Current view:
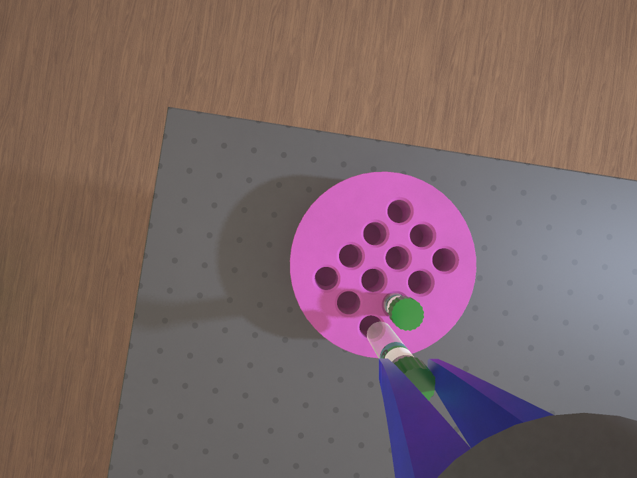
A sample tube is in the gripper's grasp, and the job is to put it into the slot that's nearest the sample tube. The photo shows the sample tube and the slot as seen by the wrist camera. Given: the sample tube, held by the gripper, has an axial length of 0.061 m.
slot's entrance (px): (371, 327)
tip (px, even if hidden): (378, 333)
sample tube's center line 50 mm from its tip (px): (407, 374)
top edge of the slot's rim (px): (371, 316)
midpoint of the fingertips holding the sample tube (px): (407, 367)
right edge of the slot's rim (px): (383, 327)
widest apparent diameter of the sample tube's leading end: 23 px
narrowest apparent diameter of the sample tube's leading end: 21 px
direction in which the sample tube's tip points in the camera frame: [-0.13, -0.18, 0.97]
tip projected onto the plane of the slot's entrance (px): (371, 322)
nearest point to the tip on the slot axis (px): (378, 338)
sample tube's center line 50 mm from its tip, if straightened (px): (395, 358)

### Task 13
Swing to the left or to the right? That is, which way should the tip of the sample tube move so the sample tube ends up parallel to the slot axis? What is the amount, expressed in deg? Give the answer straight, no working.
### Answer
right, 7.8°

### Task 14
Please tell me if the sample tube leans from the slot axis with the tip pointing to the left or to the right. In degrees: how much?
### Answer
left, 7.8°

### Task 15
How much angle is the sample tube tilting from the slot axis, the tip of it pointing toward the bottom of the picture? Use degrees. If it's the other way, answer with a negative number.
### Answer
-11.2

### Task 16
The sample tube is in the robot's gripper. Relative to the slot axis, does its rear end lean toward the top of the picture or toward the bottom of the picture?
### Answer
down

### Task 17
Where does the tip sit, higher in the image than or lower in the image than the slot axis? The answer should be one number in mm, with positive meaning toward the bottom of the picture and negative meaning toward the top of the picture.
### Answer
-4

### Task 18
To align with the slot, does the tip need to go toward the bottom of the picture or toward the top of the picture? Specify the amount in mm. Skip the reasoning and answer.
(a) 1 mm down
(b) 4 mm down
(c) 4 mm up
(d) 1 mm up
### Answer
b
